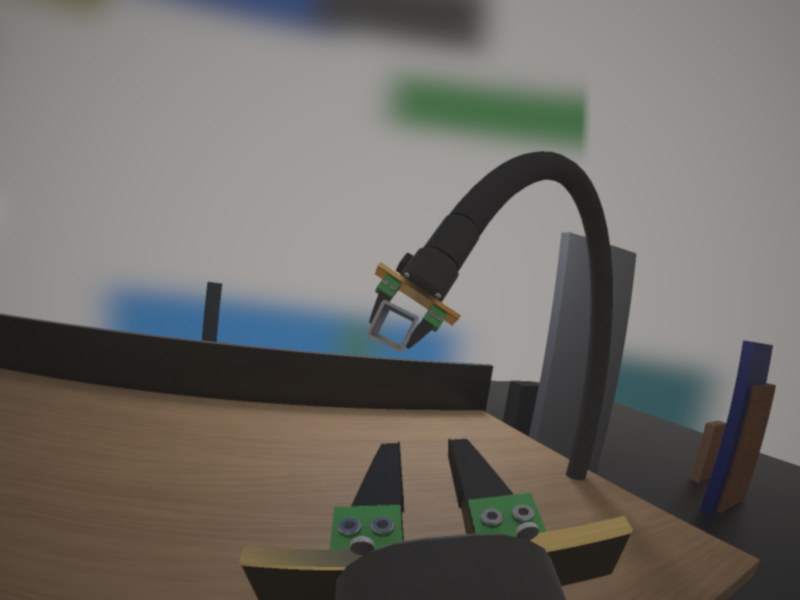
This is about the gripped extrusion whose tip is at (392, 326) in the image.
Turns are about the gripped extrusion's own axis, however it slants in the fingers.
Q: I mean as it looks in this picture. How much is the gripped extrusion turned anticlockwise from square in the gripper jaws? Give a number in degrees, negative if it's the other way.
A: 8
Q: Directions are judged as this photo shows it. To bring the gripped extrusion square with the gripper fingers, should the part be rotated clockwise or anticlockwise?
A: clockwise
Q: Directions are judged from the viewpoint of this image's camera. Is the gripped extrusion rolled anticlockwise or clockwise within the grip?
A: anticlockwise
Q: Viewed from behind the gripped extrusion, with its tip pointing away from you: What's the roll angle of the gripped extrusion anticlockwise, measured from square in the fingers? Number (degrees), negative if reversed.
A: -8
